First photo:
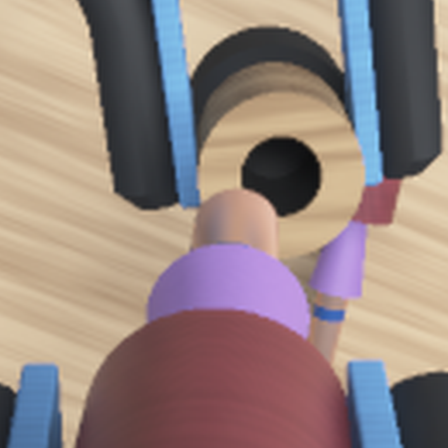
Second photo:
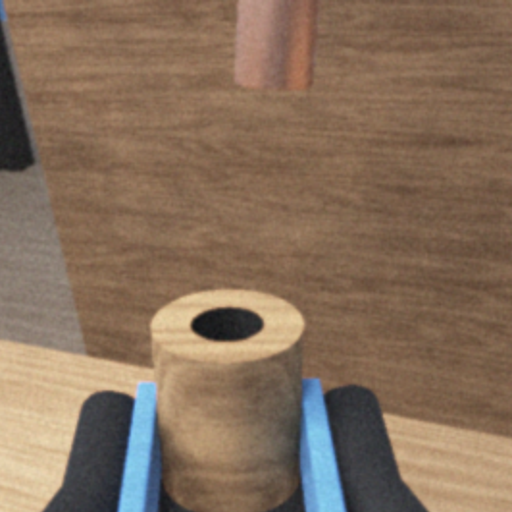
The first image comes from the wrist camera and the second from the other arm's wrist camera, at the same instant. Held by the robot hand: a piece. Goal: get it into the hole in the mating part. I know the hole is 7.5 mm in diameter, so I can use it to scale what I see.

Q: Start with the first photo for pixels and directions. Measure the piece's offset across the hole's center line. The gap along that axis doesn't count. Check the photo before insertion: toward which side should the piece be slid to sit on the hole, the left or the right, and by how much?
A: The right, 5 mm
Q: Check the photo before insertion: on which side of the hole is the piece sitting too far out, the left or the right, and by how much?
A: The left, 5 mm
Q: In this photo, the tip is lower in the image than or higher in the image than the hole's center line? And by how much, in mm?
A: higher, 1 mm
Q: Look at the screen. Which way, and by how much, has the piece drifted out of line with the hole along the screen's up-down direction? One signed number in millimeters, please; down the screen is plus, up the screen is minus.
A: -1 mm
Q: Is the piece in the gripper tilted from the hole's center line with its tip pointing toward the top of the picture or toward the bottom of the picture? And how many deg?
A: up, 8.1°
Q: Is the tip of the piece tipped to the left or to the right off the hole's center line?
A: right
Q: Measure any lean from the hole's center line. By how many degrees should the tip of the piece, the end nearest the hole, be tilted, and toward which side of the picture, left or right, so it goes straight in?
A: 3.2° to the left
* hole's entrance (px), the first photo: [281, 176]
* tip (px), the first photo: [236, 227]
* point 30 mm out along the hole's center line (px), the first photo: [299, 258]
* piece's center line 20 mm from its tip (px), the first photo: [226, 334]
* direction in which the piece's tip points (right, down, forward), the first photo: [0.06, -0.48, 0.87]
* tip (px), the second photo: [273, 84]
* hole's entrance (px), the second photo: [227, 323]
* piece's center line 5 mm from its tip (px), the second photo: [278, 20]
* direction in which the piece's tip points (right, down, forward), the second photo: [-0.04, 0.88, 0.47]
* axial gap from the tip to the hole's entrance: 23 mm
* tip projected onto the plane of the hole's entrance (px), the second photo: [272, 329]
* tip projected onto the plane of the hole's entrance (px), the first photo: [230, 167]
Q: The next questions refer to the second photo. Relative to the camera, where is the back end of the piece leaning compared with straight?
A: Away from the camera
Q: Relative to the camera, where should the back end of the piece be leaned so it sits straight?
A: Toward the camera
